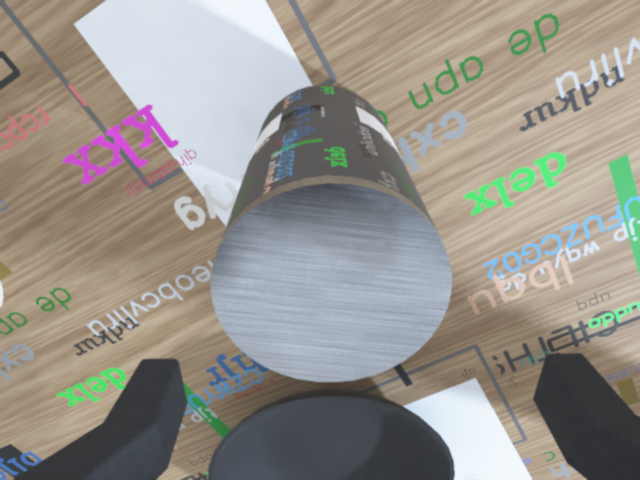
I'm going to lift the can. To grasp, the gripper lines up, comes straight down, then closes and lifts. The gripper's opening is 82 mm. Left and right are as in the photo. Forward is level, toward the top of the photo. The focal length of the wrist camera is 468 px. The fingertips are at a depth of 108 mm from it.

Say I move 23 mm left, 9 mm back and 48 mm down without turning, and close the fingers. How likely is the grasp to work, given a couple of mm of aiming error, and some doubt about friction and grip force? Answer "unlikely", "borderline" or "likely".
unlikely

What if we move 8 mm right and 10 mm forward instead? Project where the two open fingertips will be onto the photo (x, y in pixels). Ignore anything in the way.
[213, 351] and [584, 346]

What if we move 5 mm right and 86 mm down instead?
[249, 217] and [459, 215]

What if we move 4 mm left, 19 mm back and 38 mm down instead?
[207, 337] and [462, 333]

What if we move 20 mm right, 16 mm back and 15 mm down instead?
[277, 382] and [574, 378]
